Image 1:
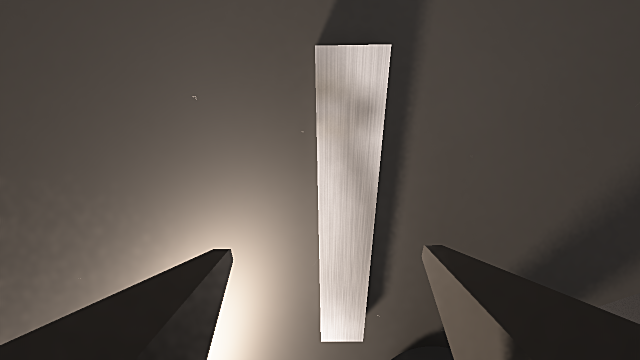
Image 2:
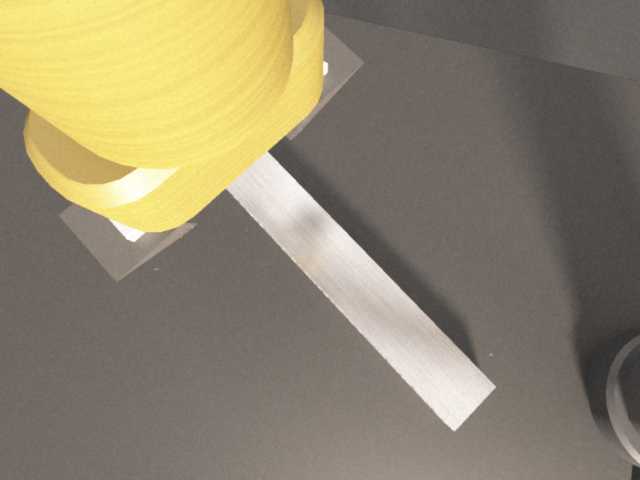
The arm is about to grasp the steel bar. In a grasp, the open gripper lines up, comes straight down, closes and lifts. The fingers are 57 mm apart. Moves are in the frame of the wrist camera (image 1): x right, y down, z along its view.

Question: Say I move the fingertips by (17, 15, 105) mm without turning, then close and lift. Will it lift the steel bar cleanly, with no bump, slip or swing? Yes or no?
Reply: Yes

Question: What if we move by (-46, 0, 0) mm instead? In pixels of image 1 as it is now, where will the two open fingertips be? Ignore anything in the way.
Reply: (79, 254) and (267, 250)

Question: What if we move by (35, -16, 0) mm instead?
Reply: (348, 202) and (540, 198)

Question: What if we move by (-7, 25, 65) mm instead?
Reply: (259, 265) and (363, 264)

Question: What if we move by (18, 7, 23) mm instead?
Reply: (297, 255) and (444, 252)

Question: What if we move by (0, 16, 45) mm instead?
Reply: (264, 259) and (384, 257)

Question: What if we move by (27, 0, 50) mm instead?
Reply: (321, 225) and (437, 222)

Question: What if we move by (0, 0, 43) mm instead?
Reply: (263, 227) and (385, 225)
